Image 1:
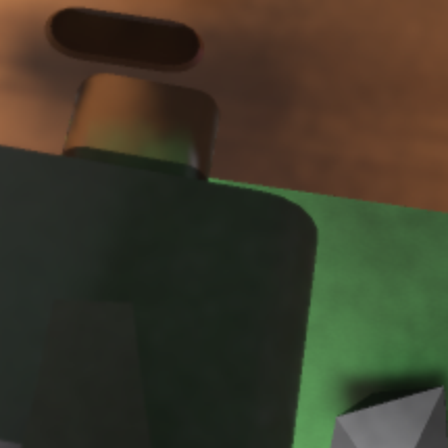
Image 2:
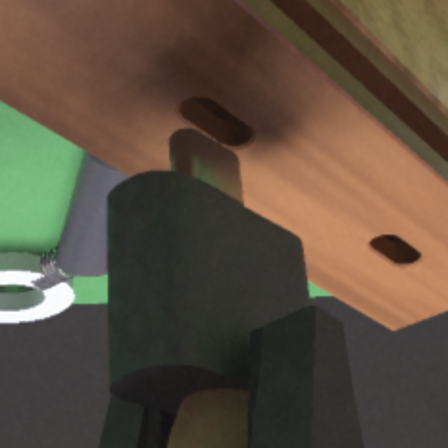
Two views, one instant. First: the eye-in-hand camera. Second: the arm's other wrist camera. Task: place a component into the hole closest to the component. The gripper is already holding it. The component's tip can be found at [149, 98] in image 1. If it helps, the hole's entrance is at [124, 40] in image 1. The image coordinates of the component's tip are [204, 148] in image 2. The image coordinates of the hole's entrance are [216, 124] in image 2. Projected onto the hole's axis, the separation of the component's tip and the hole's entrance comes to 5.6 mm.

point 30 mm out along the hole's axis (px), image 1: [71, 359]
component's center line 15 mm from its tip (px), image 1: [116, 254]
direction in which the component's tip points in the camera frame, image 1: [0.16, -0.82, 0.55]
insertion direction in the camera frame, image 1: [0.11, -0.82, 0.56]
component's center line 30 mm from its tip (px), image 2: [221, 367]
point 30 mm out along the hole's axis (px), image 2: [225, 326]
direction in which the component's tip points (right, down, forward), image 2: [-0.09, -0.88, 0.46]
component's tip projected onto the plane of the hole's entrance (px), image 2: [203, 114]
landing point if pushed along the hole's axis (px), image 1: [157, 46]
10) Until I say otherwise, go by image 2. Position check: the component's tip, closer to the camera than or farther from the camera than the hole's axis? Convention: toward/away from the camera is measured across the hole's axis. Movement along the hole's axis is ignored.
closer
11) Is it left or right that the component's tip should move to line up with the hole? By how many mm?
right, 1.7 mm
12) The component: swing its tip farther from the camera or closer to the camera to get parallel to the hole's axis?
farther
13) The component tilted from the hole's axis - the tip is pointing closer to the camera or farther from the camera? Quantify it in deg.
closer, 2°
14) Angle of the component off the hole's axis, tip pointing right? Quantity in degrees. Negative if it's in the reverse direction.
-2
